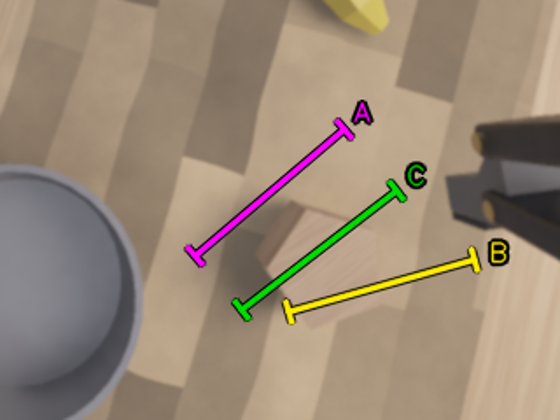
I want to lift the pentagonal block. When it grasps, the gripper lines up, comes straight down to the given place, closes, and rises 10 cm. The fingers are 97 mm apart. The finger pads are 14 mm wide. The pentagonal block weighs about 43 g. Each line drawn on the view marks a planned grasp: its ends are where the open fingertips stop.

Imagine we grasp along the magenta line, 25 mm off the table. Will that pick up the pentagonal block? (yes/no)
no
